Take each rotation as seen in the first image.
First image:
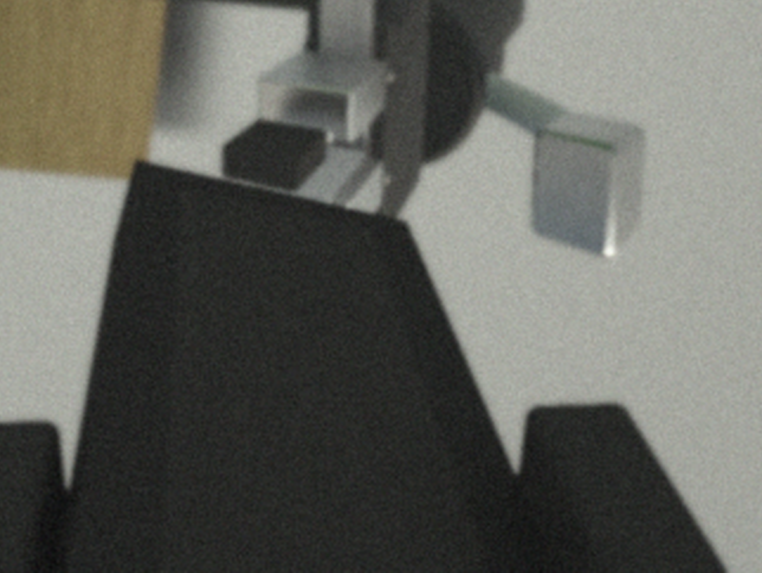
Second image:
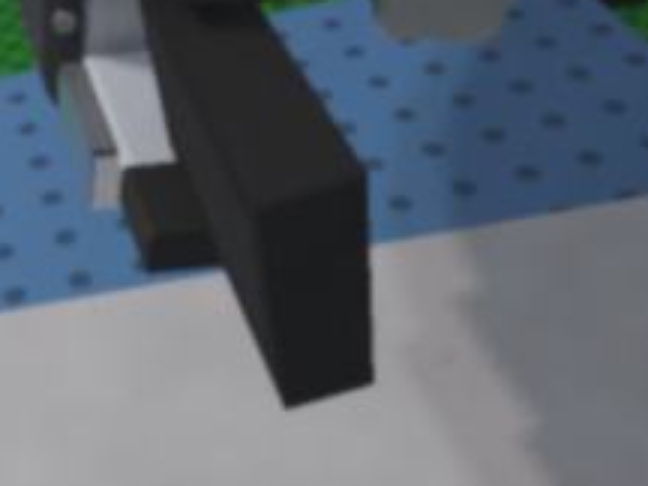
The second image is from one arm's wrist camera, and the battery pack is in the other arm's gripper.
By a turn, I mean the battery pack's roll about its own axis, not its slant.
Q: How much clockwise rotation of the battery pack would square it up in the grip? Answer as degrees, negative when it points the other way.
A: -17
